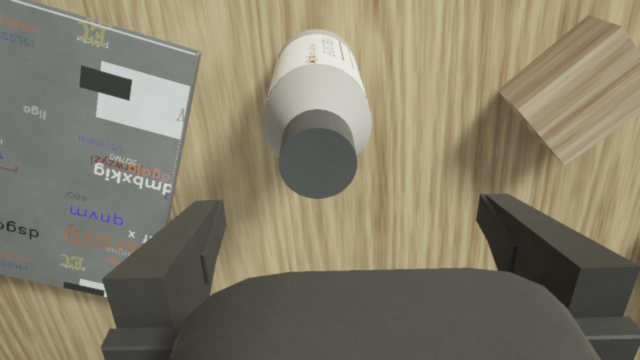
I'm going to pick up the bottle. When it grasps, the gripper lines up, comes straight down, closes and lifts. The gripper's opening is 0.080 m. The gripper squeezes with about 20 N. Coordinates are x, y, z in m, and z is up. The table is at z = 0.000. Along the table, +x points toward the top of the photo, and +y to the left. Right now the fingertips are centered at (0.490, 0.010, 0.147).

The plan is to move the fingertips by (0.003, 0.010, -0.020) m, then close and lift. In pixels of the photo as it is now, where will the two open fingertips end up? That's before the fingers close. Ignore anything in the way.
(204, 174) and (433, 169)

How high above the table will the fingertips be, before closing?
0.127 m

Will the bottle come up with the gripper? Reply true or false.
false

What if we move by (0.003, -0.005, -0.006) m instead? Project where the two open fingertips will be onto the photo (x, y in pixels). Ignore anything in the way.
(241, 194) and (487, 189)

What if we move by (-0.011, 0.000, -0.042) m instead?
(244, 181) and (442, 176)

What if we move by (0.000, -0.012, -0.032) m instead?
(269, 167) and (482, 162)

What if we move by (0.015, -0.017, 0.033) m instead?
(268, 231) and (598, 223)

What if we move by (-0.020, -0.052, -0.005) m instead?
(383, 252) and (613, 247)

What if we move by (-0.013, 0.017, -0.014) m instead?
(187, 222) and (413, 217)
